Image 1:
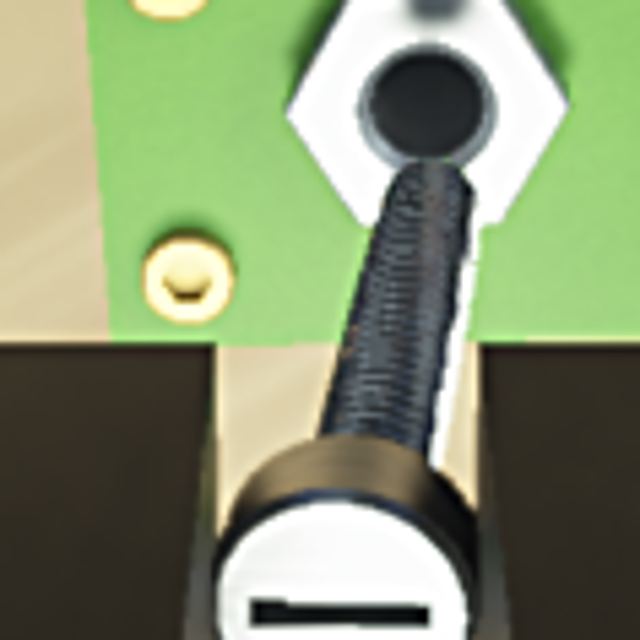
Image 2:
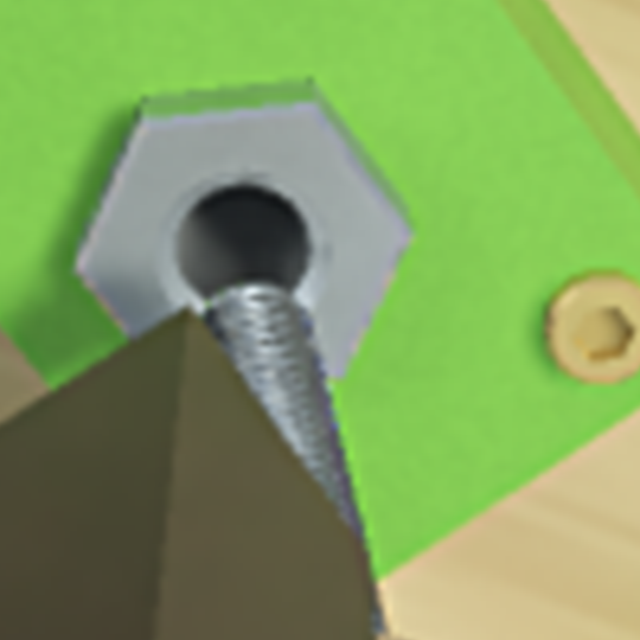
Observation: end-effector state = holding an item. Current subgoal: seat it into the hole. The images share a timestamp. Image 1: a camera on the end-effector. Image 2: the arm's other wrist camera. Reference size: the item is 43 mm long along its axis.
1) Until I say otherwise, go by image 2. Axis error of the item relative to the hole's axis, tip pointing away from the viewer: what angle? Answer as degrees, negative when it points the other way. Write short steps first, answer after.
If it were straight, the item would be seen about 21° from end-on
It's seen about 25° from end-on
Its back end leans 25 - 21 = 4° away from the viewer, so its tip points toward the viewer
=> -4

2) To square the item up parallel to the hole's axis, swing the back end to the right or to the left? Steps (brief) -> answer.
Tip at (253, 337)
10 mm back along its center line: (271, 430)
If it were straight, that would be at (255, 418)
The difference has a component of 16.5 px to the right
At about 22.6 px/mm, that's 16.5 / 22.6 = 0.7 mm
Its back end leans asin(0.7 / 10) = 4° that way, so its tip points to the left
=> Left
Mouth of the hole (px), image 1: (427, 111)
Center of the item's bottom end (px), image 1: (431, 203)
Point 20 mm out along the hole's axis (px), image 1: (427, 238)
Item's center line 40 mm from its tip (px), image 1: (347, 578)
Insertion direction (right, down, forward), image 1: [0.03, -0.36, 0.93]
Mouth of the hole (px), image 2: (243, 255)
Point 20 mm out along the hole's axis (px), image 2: (245, 401)
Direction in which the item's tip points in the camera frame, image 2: [-0.10, -0.43, 0.90]
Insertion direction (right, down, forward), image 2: [-0.02, -0.37, 0.93]
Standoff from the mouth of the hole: 13.4 mm
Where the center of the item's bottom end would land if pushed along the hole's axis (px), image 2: (251, 244)
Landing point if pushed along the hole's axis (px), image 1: (431, 121)
